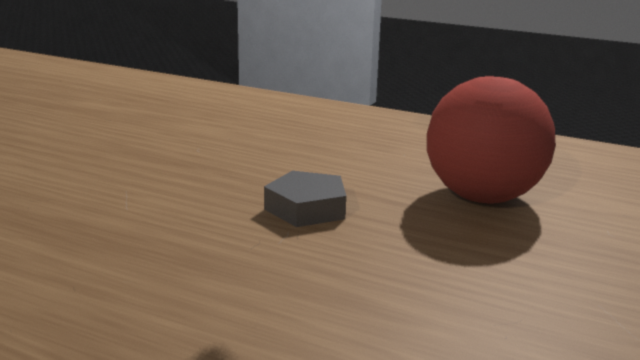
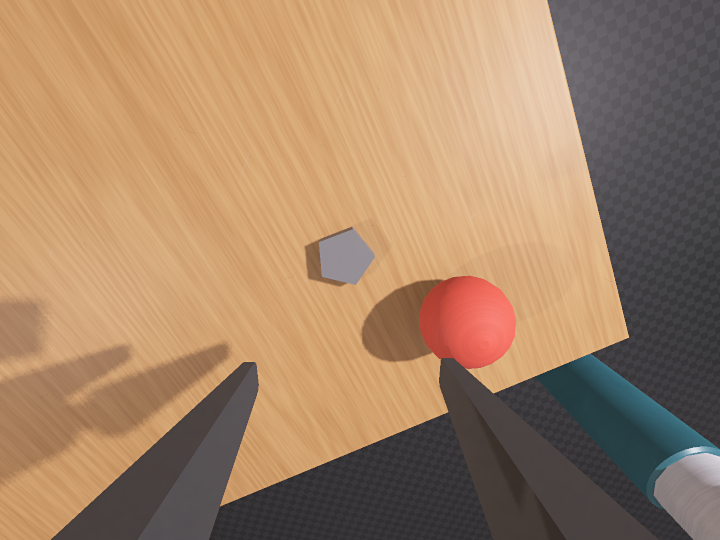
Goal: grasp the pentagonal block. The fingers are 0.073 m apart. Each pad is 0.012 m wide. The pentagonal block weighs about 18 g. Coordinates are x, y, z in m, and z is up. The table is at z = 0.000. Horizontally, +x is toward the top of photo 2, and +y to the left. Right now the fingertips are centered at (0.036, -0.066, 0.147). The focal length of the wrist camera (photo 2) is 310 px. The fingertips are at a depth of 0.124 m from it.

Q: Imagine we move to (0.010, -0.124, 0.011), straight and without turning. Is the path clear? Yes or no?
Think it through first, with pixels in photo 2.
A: Path of the gripper's tip: (349, 372) to (417, 298)
Height above the table: 0.147 m to 0.011 m
After 0.092 m, a finger hits the ball at (459, 321).
Answer: No

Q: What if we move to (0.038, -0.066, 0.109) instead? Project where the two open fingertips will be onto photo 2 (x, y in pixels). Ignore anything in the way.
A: (278, 324) and (419, 321)

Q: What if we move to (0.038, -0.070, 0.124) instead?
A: (279, 338) and (434, 335)
